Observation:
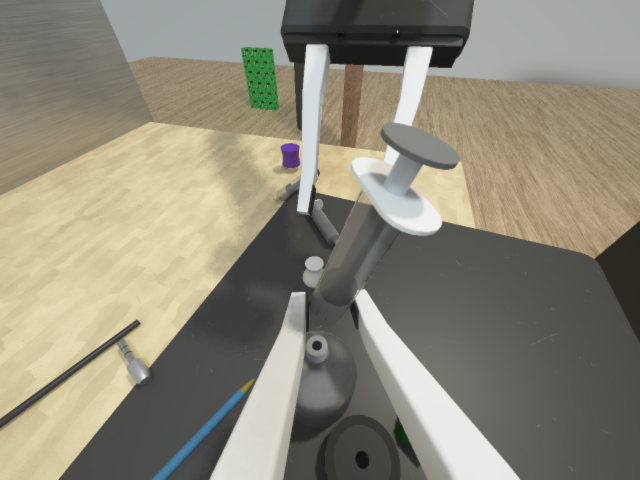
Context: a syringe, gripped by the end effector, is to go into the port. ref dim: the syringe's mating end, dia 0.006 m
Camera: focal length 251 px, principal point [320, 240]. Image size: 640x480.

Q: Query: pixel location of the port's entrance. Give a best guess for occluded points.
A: [317, 345]
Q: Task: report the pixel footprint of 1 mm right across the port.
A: 1.6
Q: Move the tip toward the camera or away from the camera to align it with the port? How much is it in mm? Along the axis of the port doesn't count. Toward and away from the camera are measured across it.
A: toward, 0.1 mm
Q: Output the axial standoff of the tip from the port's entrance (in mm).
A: 27.6 mm
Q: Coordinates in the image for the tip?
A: [316, 324]
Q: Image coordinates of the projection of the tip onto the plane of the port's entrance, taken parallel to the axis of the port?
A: [317, 345]
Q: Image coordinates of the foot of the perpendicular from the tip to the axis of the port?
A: [316, 324]
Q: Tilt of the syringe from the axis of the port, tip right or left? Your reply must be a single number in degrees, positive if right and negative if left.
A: -15
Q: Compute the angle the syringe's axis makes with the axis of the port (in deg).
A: 15 degrees
